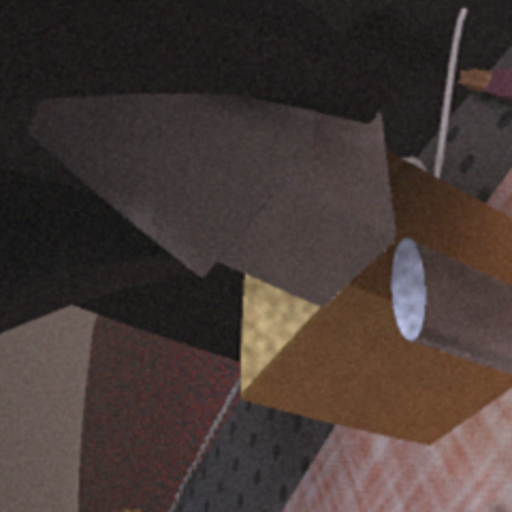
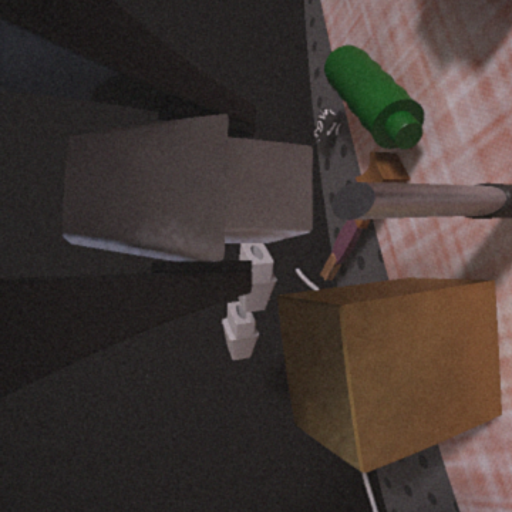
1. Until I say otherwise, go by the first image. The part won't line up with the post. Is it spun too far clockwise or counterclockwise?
It's spun 2° too far counterclockwise.
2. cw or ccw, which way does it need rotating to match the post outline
cw
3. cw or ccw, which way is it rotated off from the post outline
ccw
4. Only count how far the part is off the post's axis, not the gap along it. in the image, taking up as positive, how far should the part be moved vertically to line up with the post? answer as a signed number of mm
-8.3 mm
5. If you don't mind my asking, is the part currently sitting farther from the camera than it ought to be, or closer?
farther
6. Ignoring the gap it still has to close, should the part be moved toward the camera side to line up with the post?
Yes
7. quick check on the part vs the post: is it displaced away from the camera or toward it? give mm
away from the camera, 6.6 mm
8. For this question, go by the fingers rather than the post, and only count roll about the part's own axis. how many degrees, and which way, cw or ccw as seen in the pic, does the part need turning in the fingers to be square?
2° cw
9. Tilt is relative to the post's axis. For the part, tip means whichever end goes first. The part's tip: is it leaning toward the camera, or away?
away
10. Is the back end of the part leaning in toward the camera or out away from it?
toward
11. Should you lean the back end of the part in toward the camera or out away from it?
away
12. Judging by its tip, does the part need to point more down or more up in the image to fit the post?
up
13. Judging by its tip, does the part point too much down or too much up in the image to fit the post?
down
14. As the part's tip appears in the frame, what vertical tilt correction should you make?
Tip tilted up
